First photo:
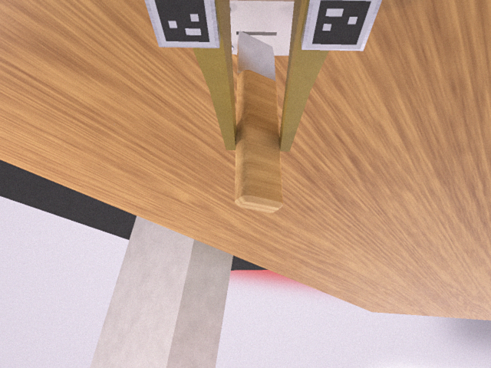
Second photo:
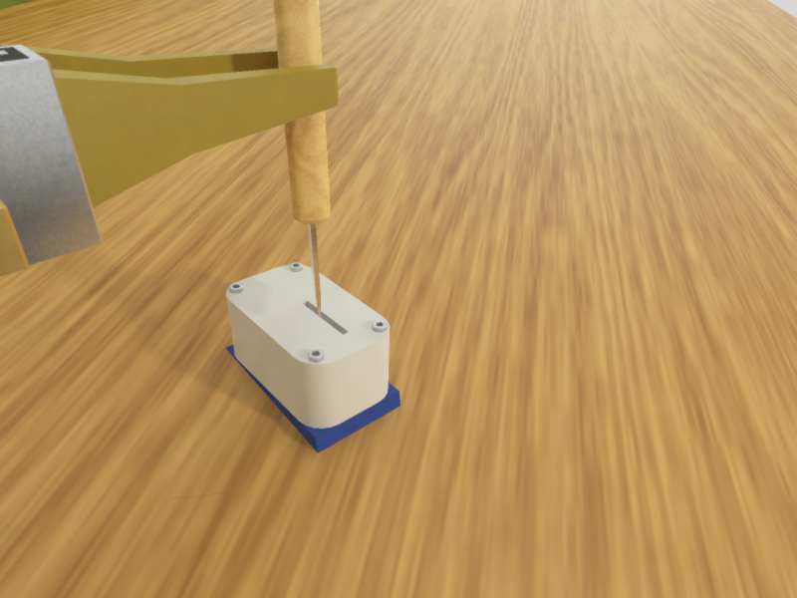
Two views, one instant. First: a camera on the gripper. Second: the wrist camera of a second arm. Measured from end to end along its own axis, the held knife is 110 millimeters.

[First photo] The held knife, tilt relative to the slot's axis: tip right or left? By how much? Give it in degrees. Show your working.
Tip at (256, 39)
50 mm back along its center line: (257, 104)
If it were straight, that would be at (253, 104)
The difference has a component of 3.5 px right
At about 1.86 px/mm, that's 3.5 / 1.86 = 1.9 mm
Its rear end leans asin(1.9 / 50) = 2° that way, so its tip points left
Answer: Left, 2°
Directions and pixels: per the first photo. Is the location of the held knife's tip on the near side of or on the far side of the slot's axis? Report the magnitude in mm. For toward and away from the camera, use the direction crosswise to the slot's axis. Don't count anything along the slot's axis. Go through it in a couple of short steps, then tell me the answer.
The first photo: tip at (256, 39), slot at (256, 33)
The second photo: tip at (317, 299), slot at (324, 317)
Let g be the gap along the axis, d the offset away from the first photo's camera, and s the offset to the right in the first photo
s ≈ 0.0 mm
In the first photo it looks 3.0 mm out along the axis: 0.62 g + 0.79 d = 3.0
In the second photo it looks -2.3 mm across the axis (right is positive): 0.84 d - 0.54 s = -2.3
Solving: g = 8.3 mm, d = -2.7 mm
Answer: Near side, 2.7 mm
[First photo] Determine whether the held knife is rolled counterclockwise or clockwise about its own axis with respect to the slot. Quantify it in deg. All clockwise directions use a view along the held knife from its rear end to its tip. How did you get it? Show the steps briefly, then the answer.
Across its tip, its midline runs from (239, 31) to (271, 46)
Matched to the slot, that would run from (237, 39) to (274, 39)
So it's rolled about 30° clockwise
Answer: Clockwise, 30°
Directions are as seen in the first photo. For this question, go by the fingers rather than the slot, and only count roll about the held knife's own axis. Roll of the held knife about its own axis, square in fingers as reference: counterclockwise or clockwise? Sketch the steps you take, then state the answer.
Across its tip, its midline runs from (239, 31) to (271, 46)
Square in the fingers, that would run from (237, 39) to (274, 39)
So it's rolled about 30° clockwise
Answer: Clockwise
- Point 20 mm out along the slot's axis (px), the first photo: (255, 56)
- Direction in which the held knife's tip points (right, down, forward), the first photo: [-0.01, -0.90, 0.43]
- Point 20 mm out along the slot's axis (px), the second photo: (322, 268)
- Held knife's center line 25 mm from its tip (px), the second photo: (312, 233)
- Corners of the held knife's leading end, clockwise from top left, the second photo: (313, 284), (315, 283), (320, 316), (318, 317)
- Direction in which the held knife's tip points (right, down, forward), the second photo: [-0.01, 0.86, 0.51]
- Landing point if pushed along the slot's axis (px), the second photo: (318, 319)
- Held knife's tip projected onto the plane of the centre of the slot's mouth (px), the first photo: (256, 29)
